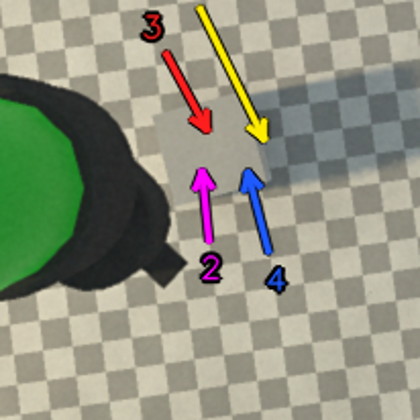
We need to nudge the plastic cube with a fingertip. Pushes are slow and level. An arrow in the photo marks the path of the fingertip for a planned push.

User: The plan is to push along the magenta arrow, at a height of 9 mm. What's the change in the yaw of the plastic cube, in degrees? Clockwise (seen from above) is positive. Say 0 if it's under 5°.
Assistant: 25
